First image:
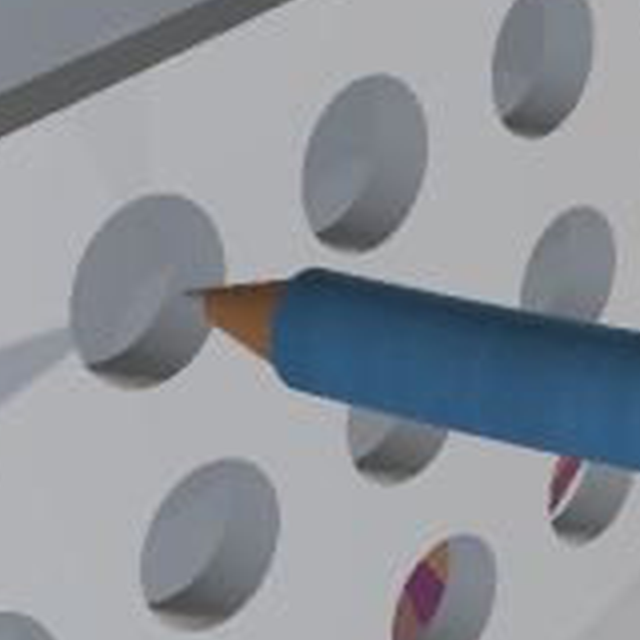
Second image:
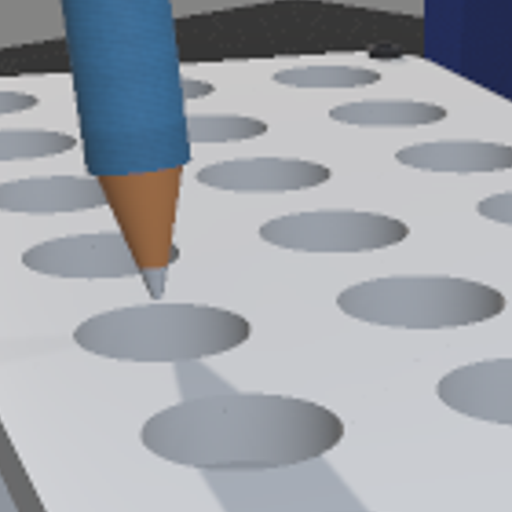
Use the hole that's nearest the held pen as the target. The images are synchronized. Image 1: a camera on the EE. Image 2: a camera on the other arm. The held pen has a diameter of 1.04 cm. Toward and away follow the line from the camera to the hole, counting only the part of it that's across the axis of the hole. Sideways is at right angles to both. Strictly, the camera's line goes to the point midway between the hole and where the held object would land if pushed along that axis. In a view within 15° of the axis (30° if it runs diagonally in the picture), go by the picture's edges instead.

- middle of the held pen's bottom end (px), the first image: (185,296)
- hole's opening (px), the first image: (150,292)
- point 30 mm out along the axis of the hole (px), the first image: (414,408)
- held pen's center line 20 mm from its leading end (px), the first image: (374,345)
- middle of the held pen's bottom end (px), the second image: (157,298)
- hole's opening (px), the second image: (162,331)
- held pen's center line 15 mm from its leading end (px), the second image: (136,150)
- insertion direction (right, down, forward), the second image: [0.00, 0.91, 0.42]
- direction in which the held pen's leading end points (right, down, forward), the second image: [0.10, 0.94, 0.33]
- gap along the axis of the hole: 3 mm
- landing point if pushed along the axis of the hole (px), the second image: (158,327)
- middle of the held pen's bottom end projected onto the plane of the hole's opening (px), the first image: (161,285)
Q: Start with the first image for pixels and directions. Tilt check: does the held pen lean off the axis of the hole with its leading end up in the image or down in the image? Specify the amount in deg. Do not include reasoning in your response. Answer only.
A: 7° down
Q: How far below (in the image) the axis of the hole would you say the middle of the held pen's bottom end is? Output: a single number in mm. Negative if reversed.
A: -1
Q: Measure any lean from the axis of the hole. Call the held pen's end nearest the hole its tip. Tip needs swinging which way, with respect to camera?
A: Away from the camera.
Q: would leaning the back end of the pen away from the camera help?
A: no
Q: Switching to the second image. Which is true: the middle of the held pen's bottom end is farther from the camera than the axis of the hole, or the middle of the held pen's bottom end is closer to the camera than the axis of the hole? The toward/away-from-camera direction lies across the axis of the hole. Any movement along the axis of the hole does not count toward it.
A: farther
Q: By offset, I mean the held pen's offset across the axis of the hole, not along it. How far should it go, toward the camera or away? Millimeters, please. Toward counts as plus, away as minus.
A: +1 mm
